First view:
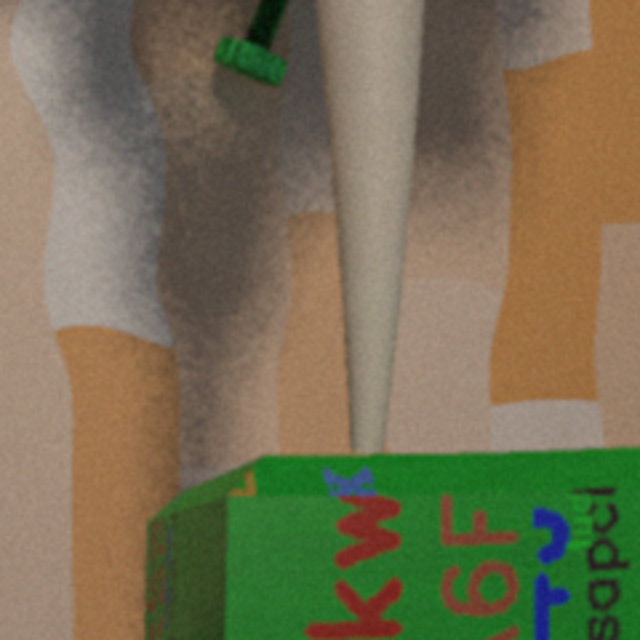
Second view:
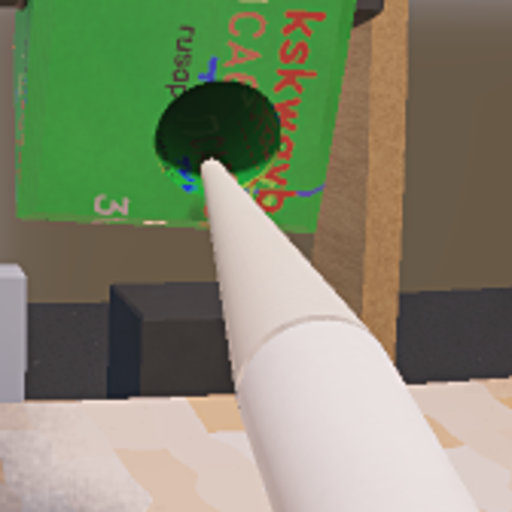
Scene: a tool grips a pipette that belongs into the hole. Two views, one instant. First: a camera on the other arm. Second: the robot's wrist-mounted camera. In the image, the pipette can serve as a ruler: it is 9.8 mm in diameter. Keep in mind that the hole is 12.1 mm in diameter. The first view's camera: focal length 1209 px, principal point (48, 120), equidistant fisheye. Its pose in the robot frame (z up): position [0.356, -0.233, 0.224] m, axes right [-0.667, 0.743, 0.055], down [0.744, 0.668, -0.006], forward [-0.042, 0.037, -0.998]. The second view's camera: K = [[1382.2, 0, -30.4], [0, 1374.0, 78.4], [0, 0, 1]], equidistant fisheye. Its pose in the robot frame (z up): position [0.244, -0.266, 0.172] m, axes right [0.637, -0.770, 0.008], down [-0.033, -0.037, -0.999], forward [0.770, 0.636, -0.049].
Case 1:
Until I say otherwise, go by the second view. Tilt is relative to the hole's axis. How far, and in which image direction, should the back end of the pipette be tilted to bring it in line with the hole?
3° to the left

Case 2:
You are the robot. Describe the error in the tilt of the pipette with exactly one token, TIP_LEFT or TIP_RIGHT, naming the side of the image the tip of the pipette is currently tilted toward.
TIP_LEFT

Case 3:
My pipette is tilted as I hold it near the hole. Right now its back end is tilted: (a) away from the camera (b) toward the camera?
b

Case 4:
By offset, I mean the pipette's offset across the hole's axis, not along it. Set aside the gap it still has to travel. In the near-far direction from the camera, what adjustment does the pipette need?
Move it nearer the camera.
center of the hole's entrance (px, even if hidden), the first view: (365, 484)
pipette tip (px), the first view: (366, 451)
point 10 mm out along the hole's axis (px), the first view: (362, 314)
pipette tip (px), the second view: (211, 169)
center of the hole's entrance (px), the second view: (218, 139)
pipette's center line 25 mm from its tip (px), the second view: (259, 270)
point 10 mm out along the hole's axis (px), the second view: (234, 188)
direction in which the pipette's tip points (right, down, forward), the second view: [0.02, -0.24, 0.97]
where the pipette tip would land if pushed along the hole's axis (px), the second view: (208, 159)
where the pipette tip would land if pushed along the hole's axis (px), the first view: (367, 486)

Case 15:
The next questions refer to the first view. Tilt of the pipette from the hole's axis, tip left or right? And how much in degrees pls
3° left

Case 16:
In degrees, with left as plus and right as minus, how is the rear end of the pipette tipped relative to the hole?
-3°
